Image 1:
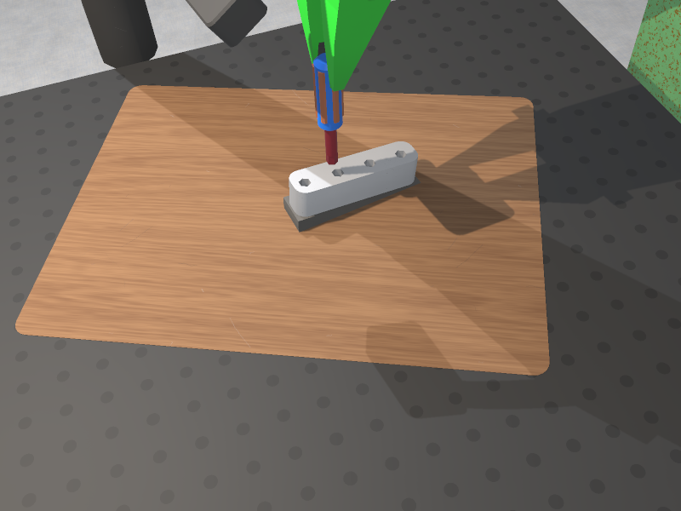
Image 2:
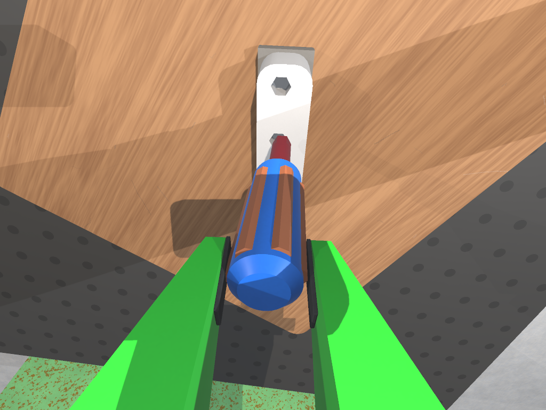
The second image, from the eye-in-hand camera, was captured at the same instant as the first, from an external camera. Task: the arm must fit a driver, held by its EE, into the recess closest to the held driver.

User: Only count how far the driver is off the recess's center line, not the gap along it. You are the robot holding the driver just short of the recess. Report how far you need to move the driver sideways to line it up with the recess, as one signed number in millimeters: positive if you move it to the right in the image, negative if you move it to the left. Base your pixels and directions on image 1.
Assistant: +5.0 mm

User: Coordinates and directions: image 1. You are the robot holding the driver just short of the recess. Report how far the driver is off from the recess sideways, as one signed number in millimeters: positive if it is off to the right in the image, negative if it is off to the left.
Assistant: -5.0 mm

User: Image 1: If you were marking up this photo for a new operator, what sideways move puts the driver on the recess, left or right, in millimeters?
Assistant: Right, 5.0 mm

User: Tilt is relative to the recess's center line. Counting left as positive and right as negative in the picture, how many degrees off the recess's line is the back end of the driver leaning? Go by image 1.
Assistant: 3.8°

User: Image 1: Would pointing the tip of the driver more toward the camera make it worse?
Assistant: No
